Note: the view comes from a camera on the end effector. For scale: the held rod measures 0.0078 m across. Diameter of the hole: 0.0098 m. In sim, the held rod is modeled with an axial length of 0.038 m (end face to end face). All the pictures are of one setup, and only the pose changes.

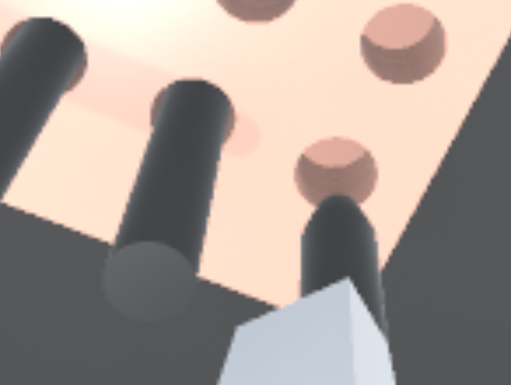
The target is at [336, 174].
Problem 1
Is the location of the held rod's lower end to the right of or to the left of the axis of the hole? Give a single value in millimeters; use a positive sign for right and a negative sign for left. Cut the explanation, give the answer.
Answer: 0.0

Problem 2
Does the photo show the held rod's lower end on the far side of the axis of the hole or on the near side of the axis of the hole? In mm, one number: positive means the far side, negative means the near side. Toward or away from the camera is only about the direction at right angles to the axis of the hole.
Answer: 0.0
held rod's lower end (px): [337, 214]

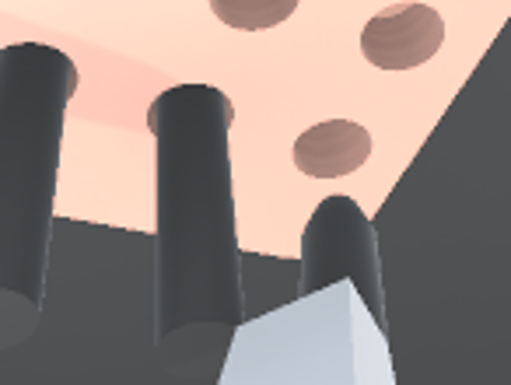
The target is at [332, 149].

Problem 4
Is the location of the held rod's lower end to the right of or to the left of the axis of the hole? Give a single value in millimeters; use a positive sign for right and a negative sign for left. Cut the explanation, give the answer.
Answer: -1.0

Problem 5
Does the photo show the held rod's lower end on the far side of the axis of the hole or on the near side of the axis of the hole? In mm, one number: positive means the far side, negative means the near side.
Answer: -1.8
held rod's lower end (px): [337, 214]

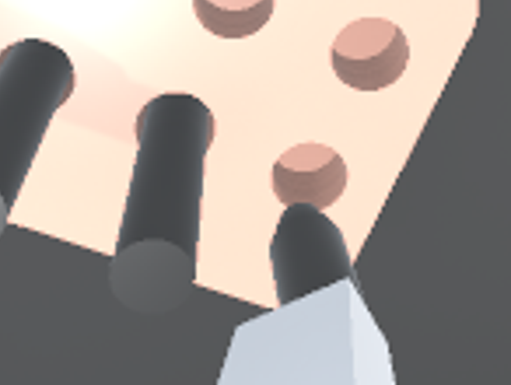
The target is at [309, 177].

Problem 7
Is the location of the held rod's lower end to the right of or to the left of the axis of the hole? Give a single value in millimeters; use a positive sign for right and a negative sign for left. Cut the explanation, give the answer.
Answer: -1.6

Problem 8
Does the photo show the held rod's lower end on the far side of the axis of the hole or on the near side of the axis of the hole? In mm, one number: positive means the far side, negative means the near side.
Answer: -4.0
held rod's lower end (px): [300, 223]

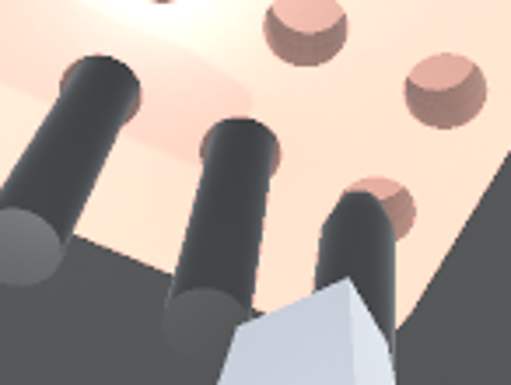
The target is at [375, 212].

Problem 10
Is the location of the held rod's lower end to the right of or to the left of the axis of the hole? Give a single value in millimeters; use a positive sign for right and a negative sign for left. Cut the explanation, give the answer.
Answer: -1.8

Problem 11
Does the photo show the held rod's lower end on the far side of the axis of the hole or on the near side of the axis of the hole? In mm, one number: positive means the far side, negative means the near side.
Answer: -7.4
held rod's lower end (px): [359, 210]

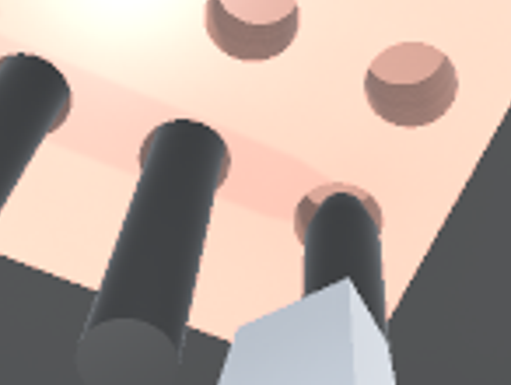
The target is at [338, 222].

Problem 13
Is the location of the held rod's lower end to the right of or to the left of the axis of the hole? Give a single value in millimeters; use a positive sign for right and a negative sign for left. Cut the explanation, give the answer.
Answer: 0.4

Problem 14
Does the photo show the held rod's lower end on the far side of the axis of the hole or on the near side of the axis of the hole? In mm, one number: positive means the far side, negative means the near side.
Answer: -1.3
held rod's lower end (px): [341, 212]

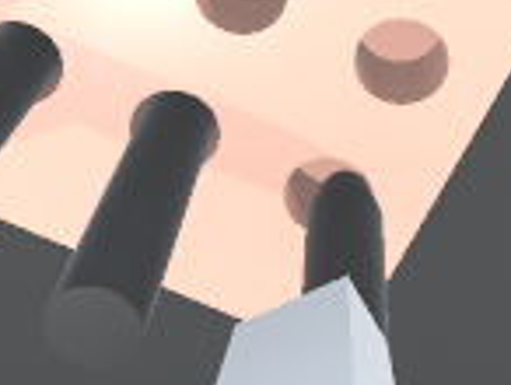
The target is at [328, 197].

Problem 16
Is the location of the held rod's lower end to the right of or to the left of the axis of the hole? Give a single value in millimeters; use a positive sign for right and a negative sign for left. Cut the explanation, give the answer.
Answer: 1.8

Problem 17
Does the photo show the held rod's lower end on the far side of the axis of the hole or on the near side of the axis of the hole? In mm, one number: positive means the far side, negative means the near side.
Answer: -1.4
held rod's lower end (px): [345, 189]

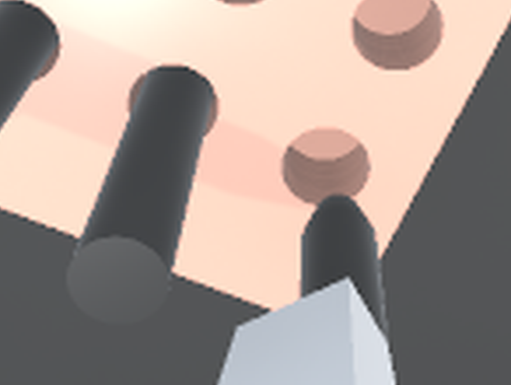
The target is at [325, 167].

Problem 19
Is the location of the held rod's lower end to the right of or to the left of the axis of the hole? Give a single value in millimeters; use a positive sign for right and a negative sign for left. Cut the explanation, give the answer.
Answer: 1.1

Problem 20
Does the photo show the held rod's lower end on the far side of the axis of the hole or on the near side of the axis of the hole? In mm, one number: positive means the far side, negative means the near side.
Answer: 4.2
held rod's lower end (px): [337, 214]

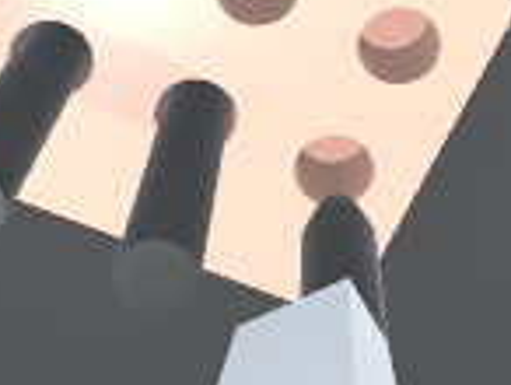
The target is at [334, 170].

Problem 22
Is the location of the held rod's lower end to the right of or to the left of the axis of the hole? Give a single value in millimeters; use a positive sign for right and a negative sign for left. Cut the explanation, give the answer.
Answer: 0.2

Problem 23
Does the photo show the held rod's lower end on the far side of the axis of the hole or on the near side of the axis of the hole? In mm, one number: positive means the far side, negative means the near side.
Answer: -1.9
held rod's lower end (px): [337, 214]
